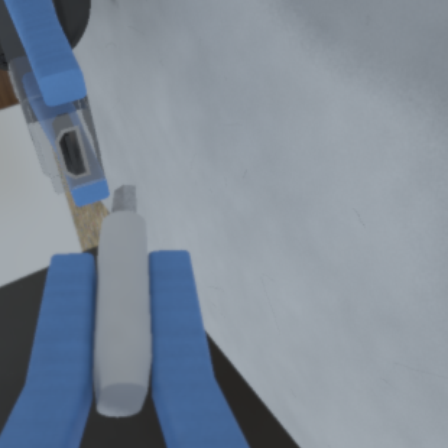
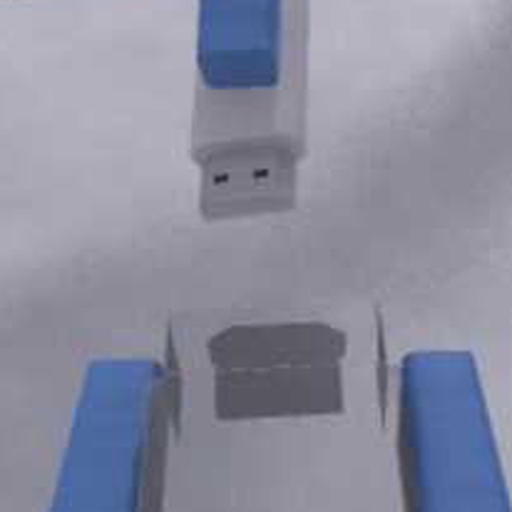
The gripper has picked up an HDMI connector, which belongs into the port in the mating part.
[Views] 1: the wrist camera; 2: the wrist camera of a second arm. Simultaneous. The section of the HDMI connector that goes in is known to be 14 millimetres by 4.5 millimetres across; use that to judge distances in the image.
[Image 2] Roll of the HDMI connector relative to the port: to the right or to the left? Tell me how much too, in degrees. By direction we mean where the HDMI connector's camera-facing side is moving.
14.7 degrees left
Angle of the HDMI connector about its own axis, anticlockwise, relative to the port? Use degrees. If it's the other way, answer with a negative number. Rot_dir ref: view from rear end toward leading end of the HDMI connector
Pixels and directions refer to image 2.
-14.7
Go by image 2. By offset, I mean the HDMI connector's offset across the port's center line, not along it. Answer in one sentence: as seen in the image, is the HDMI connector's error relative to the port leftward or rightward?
Its error is leftward.
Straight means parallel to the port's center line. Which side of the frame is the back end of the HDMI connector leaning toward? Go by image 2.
Right
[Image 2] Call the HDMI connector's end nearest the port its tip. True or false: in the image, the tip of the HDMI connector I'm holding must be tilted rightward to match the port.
True
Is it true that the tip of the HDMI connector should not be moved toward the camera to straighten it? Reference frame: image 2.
No
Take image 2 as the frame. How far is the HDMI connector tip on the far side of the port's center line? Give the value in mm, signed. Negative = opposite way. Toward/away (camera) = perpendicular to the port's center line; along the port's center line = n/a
6.0
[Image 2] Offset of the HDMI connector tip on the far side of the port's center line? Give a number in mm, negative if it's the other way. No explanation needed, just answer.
6.0
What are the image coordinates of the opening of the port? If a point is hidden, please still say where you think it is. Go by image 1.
(72, 154)
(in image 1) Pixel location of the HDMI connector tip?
(121, 205)
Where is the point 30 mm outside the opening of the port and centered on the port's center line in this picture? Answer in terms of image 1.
(101, 227)
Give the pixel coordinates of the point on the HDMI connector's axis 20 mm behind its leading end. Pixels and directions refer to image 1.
(121, 278)
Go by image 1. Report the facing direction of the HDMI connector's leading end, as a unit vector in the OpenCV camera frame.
[-0.05, -0.77, 0.64]
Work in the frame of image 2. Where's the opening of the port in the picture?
(277, 342)
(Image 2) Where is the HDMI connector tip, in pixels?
(245, 209)
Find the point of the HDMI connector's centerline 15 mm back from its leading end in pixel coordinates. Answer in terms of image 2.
(249, 122)
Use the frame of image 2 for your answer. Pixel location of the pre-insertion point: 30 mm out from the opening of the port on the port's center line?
(272, 176)
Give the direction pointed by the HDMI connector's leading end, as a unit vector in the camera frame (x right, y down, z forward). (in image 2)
[0.00, 0.93, -0.37]
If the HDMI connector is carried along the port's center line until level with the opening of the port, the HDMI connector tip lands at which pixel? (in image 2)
(245, 373)
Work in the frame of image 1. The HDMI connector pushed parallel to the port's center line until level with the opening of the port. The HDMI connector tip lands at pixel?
(89, 135)
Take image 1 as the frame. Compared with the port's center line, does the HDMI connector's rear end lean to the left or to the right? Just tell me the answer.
Left
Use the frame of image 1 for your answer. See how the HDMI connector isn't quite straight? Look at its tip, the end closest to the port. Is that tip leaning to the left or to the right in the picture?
Right
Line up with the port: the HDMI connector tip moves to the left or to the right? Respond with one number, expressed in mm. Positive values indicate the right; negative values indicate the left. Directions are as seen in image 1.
-6.2
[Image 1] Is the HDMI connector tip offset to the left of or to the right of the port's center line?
Right
